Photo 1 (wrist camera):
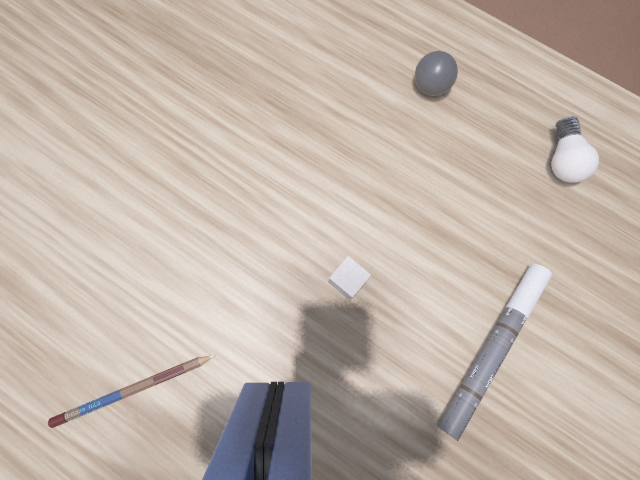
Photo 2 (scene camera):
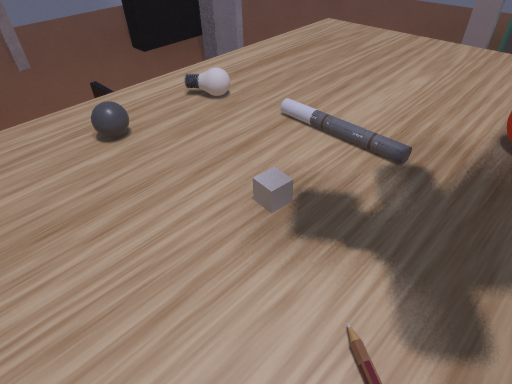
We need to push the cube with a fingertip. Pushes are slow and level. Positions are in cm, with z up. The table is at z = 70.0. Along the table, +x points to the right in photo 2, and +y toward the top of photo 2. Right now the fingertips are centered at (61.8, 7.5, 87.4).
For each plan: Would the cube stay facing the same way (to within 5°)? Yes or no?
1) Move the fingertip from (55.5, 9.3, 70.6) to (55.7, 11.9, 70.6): Yes
